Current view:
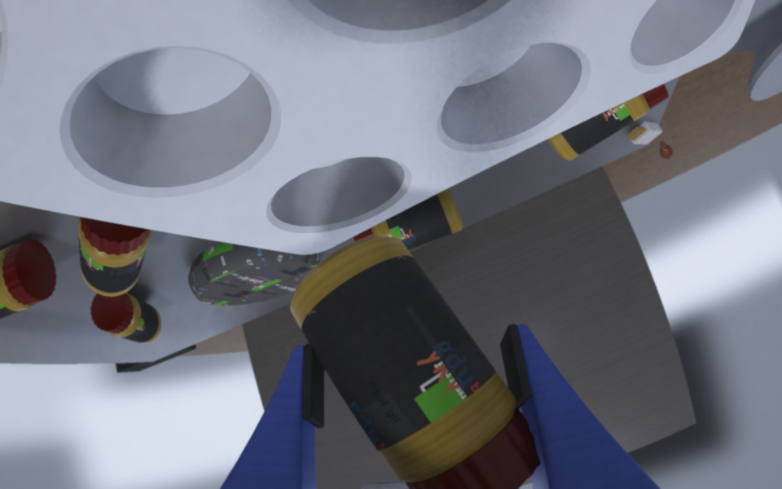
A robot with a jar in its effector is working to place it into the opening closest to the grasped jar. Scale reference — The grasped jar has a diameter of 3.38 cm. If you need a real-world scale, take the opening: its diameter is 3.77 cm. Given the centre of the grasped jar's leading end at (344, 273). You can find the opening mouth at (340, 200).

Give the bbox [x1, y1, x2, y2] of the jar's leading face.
[293, 235, 391, 306]

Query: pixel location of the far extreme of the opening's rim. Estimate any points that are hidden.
(346, 225)

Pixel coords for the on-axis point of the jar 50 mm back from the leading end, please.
(455, 437)

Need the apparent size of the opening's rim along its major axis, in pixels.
139 px

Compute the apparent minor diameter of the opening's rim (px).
61 px

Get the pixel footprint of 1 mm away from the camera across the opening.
1.6

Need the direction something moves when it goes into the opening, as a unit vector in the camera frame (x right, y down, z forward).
[-0.30, -0.91, 0.29]

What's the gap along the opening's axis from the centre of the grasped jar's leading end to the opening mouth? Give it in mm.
19.4 mm

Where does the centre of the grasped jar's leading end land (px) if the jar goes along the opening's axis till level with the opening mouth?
(326, 207)

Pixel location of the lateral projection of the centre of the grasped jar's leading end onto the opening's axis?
(359, 266)

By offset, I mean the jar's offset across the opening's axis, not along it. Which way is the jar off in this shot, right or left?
It's off to the left.

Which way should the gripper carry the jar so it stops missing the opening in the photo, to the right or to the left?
It should carry it to the right.

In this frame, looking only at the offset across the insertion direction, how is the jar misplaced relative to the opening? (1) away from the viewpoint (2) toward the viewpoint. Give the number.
1

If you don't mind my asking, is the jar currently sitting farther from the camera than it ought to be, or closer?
farther

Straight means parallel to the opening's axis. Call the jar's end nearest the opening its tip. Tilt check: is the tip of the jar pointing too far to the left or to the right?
left

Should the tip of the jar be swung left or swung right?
It should be swung right.

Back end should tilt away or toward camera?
away
